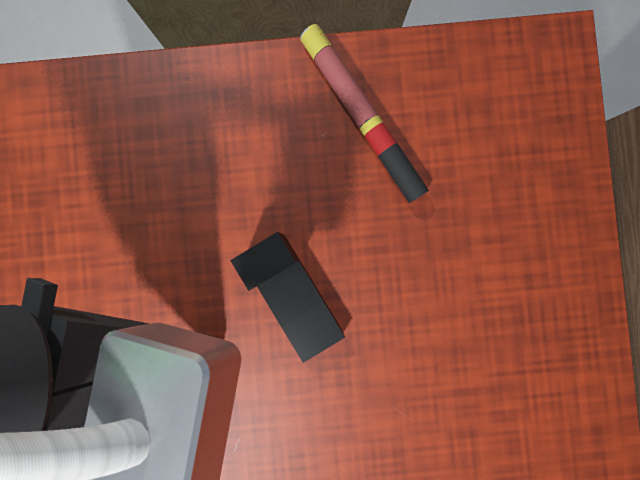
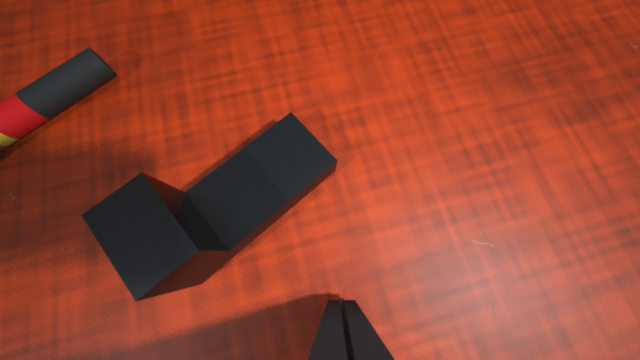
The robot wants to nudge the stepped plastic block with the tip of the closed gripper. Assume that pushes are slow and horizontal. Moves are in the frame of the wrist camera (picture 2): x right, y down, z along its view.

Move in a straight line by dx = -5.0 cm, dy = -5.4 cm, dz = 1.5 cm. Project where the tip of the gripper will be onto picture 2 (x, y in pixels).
(236, 182)

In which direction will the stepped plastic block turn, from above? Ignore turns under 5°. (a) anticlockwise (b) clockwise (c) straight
a
